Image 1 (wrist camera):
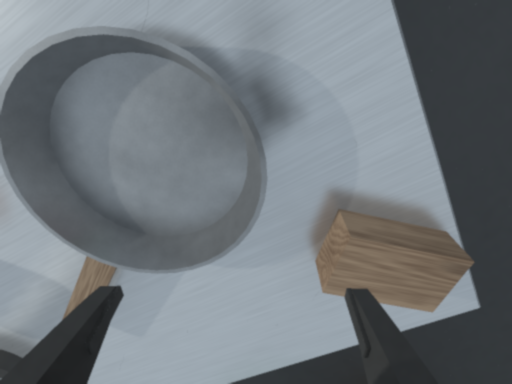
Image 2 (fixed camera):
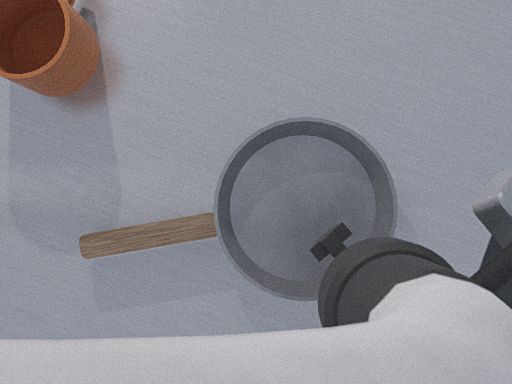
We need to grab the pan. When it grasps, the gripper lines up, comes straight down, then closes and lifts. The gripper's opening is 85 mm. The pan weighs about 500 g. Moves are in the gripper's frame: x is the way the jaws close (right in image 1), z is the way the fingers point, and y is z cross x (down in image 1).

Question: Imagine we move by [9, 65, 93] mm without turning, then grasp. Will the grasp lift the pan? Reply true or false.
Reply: false

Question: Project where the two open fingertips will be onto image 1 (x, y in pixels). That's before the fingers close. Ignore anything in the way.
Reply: [204, 253] and [314, 254]

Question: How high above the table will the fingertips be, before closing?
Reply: 20 mm

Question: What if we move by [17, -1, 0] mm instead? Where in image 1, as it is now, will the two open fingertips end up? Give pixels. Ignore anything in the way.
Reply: [167, 288] and [392, 290]

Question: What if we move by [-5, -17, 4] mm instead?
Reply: [103, 248] and [336, 250]

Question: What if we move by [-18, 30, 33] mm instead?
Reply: [128, 279] and [286, 281]

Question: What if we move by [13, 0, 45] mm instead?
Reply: [183, 222] and [347, 223]

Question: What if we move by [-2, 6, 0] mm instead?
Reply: [121, 299] and [338, 302]

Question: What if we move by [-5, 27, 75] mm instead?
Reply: [171, 228] and [301, 229]
